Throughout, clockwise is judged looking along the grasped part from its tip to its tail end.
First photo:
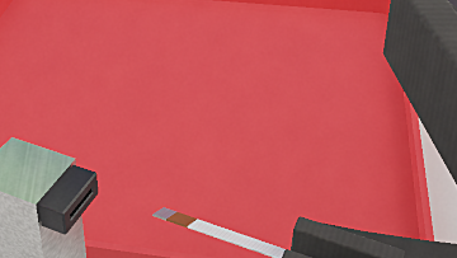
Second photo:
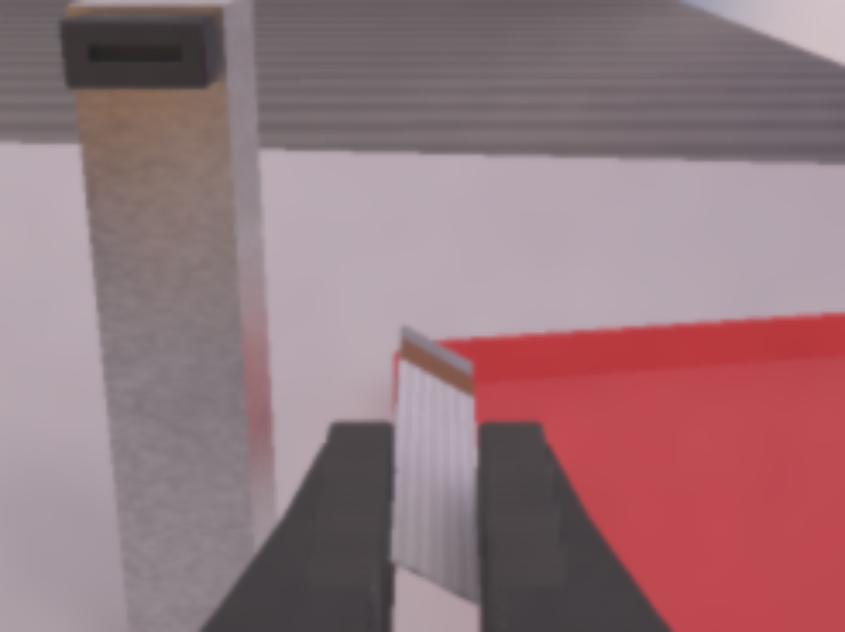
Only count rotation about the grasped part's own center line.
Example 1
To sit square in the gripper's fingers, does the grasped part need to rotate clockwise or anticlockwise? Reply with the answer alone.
Clockwise
